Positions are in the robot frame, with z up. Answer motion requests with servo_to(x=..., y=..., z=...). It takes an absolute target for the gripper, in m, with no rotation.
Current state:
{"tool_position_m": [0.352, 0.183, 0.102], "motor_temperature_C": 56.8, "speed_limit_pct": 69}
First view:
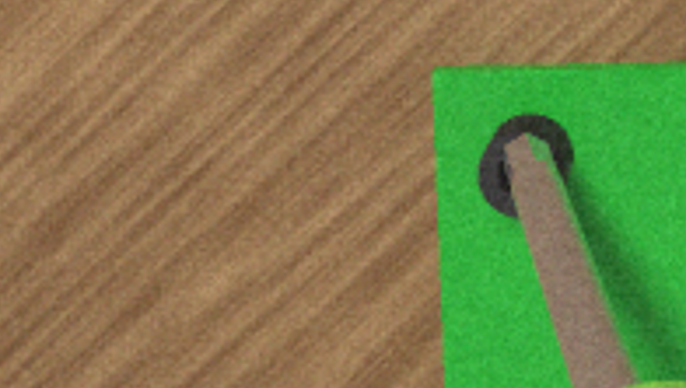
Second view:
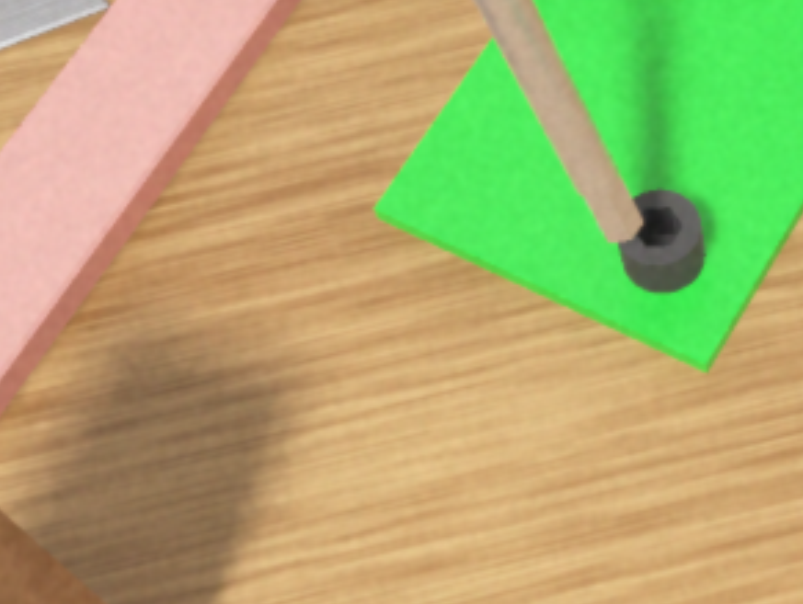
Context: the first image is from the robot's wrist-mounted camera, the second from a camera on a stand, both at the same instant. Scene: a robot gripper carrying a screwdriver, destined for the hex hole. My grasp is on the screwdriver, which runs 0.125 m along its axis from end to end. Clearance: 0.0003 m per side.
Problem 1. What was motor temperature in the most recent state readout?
56.8 C
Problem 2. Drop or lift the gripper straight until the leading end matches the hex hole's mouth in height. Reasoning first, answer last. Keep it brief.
Now at [0.352, 0.183, 0.102]
Move by [0.000, 0.000, -0.007]
x: 0.352 + 0.000 = 0.352
y: 0.183 + 0.000 = 0.183
z: 0.102 - 0.007 = 0.095
=> servo_to(x=0.352, y=0.183, z=0.095)
